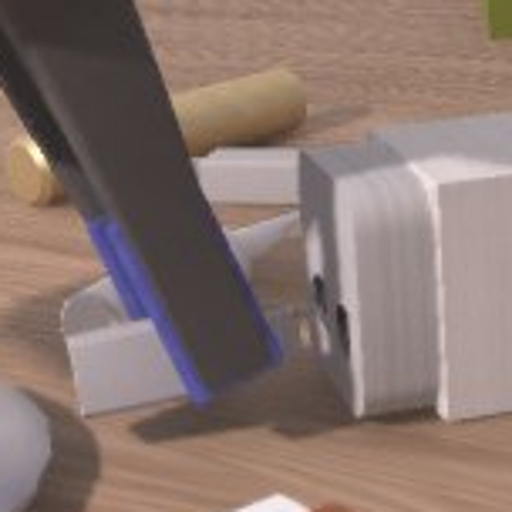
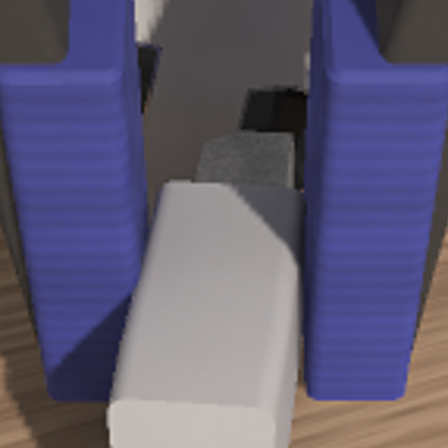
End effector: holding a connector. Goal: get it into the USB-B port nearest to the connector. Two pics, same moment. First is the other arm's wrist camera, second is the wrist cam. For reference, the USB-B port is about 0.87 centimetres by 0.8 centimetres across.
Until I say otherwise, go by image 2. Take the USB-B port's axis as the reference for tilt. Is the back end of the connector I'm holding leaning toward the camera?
No.

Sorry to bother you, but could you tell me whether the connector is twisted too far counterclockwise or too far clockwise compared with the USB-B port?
Counterclockwise

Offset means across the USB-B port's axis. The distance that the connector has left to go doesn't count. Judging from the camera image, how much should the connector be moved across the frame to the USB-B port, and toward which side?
3 mm toward the right

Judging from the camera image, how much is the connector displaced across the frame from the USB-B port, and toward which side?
3 mm toward the left
